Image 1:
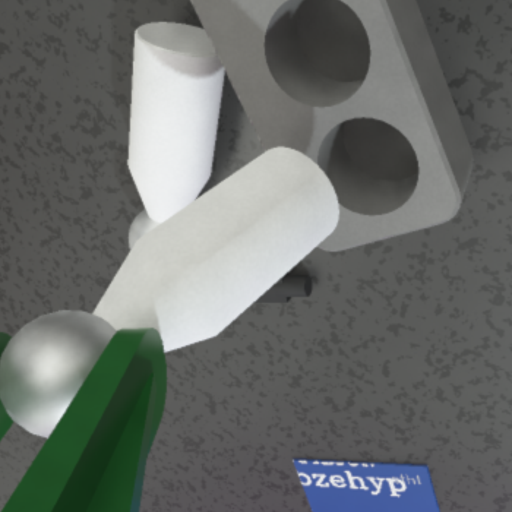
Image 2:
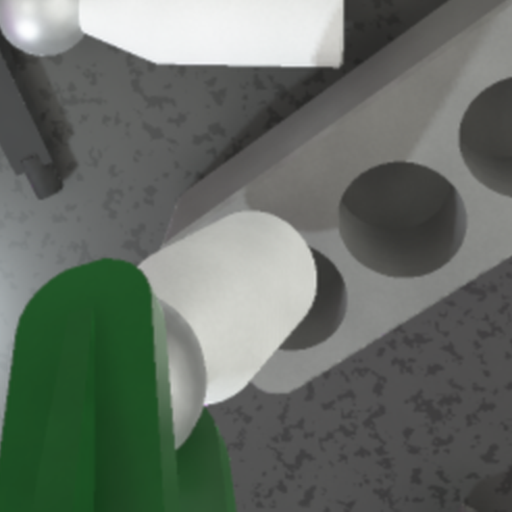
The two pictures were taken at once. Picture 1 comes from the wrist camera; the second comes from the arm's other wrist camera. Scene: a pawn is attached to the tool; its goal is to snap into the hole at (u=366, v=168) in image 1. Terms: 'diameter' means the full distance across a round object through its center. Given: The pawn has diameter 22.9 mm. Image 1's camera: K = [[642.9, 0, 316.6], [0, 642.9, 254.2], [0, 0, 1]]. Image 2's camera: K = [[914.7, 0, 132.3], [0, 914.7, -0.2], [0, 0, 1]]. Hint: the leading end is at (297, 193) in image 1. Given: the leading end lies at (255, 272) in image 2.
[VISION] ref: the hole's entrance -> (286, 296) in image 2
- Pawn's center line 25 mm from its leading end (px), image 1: (220, 253)
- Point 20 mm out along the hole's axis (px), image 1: (341, 205)
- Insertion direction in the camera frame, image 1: [0.32, -0.49, 0.81]
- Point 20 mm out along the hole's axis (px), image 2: (283, 354)
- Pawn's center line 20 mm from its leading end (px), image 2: (223, 298)
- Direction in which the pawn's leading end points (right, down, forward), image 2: [0.39, 0.07, 0.92]
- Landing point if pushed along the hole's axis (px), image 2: (259, 241)
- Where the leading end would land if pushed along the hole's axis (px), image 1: (315, 171)
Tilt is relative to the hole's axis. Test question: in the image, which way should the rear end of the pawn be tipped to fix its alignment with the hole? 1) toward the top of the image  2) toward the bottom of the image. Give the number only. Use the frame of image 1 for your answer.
1
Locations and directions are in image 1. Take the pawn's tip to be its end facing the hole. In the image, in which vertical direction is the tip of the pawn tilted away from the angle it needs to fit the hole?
Up
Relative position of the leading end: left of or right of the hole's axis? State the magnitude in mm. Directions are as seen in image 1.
12.4 mm left
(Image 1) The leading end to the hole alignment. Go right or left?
Right
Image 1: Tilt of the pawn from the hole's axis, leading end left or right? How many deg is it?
18° right
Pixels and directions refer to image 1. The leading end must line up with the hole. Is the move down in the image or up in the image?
Up
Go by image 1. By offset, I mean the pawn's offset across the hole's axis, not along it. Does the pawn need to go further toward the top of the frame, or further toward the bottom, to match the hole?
Further toward the top
